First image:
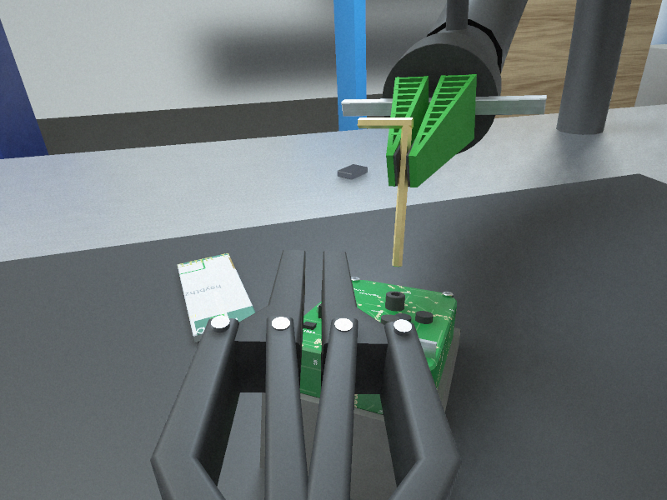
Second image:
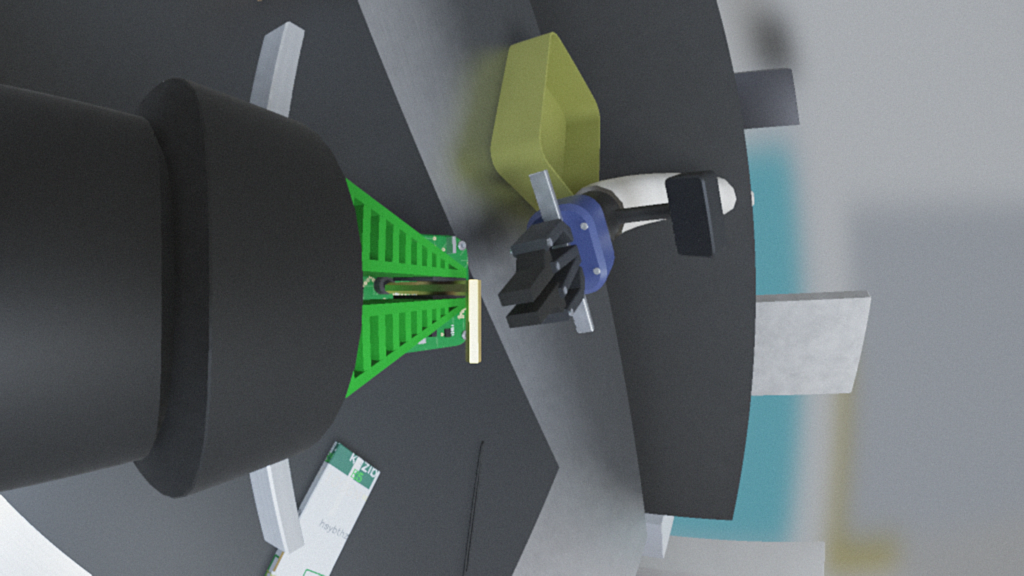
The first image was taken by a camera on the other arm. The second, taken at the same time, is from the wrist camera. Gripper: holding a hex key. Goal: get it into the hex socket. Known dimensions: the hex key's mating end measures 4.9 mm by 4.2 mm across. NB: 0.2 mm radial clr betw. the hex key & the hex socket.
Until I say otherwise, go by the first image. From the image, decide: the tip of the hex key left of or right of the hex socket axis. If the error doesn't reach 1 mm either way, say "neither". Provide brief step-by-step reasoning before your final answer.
Tip at [397, 266], hex socket at [395, 294]
Gap along the axis ≈ 12.1 mm
Pushed straight in, it lands at [394, 289]
Its miss has a component of 1.1 px left
Scale that way ≈ 2.11 px/mm
Offset = 1.1 / 2.11 = 0.5 mm
Answer: neither

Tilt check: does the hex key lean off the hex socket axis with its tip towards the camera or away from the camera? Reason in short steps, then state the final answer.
If it were straight, the hex key would be seen about 74° from end-on
It's seen about 79° from end-on
Its back end leans 79 - 74 = 5° away from the camera, so its tip points towards the camera
Answer: Towards

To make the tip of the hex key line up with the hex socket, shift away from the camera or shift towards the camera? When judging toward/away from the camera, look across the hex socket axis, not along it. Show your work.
The first image: tip at [397, 266], hex socket at [395, 294]
The second image: tip at [389, 287], hex socket at [387, 284]
Let g be the gap along the axis, d the offset away from the first image's camera, and s the offset to the right in the first image
s ≈ -0.5 mm
In the first image it looks 13.4 mm out along the axis: 0.94 g + 0.33 d = 13.4
In the second image it looks 0.5 mm out along the axis: 0.47 g - 0.87 d - 0.14 s = 0.5
Solving: g = 12.1 mm, d = 6.1 mm
Answer: Towards
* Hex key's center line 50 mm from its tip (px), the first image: [404, 159]
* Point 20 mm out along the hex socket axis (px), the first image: [399, 253]
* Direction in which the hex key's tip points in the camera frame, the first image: [-0.05, 0.99, 0.16]
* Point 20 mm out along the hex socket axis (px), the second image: [408, 283]
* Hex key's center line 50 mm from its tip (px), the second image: [446, 287]
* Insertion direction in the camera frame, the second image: [-0.71, 0.03, 0.71]
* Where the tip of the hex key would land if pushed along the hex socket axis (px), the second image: [377, 288]

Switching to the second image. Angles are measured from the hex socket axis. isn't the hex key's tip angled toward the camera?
no

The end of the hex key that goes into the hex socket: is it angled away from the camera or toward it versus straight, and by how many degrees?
Away from the camera, 5°
